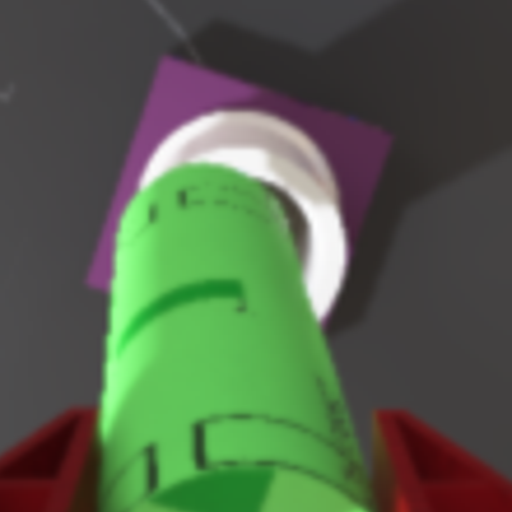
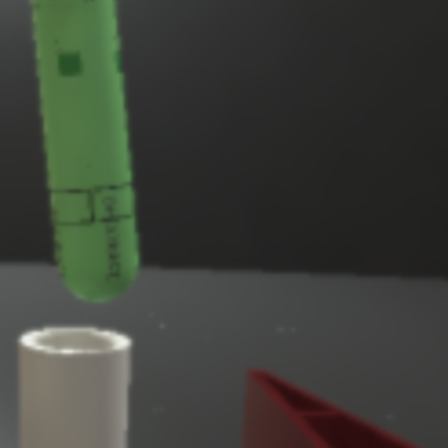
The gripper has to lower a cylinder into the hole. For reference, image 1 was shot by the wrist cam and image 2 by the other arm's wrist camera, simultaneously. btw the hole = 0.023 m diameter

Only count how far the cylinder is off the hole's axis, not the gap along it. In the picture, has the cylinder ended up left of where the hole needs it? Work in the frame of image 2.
No
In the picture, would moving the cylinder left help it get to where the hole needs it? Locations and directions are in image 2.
Yes
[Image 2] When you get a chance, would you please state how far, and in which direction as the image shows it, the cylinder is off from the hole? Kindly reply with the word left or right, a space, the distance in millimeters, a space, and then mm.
right 7 mm
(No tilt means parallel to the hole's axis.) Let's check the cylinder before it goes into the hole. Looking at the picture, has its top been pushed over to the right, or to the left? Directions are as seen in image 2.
Left
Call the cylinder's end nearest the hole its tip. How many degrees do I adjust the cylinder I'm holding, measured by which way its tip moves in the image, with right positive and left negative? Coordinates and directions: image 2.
-7°
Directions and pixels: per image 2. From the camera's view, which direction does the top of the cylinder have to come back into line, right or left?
Right
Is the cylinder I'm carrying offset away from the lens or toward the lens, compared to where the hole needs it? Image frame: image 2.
It's offset away from the lens.
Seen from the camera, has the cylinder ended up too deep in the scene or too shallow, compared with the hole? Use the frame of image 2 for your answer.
Too deep
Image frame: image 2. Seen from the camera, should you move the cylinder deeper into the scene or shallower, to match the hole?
Shallower
